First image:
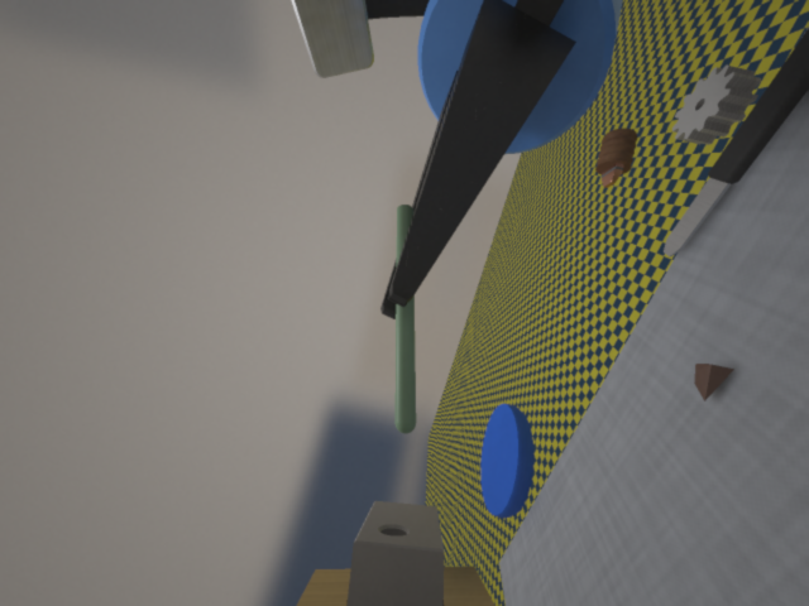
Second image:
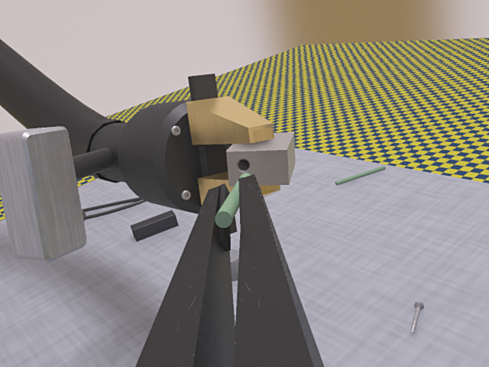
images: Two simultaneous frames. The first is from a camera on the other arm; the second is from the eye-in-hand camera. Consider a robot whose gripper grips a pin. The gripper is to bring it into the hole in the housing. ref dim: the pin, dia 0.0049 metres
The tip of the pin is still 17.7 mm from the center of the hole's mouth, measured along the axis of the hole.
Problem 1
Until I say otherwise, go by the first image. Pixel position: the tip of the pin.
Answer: [405, 433]
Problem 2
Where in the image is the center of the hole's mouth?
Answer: [393, 530]
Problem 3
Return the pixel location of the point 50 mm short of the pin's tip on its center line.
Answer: [405, 246]
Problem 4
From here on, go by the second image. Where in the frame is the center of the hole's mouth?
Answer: [243, 165]
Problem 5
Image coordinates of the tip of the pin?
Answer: [246, 177]
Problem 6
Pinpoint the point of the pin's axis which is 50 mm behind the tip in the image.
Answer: [229, 208]
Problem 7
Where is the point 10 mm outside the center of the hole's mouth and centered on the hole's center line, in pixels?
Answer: [239, 170]
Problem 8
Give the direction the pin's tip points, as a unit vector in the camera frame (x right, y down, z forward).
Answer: [0.11, -0.20, 0.97]
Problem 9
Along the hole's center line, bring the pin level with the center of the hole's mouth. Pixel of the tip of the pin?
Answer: [253, 167]
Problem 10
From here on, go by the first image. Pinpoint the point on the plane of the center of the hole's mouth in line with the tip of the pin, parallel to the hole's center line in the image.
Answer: [400, 523]
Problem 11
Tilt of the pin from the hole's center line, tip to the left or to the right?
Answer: right
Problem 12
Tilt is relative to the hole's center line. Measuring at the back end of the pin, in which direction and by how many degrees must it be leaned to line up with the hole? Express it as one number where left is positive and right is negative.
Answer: -4°
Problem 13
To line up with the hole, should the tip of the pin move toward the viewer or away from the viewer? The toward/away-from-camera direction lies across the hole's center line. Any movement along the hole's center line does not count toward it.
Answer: toward
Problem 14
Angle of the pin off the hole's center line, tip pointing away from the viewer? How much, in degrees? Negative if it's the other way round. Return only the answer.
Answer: -4
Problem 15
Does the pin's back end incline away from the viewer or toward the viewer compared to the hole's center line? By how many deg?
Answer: away, 4 degrees
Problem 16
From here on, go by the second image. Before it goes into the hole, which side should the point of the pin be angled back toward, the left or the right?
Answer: It should be angled back toward the right.
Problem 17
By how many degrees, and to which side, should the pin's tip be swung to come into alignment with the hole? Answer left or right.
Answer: 3 degrees, right
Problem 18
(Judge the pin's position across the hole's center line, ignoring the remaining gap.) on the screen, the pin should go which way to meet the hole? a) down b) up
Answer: b
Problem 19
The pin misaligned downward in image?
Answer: Yes
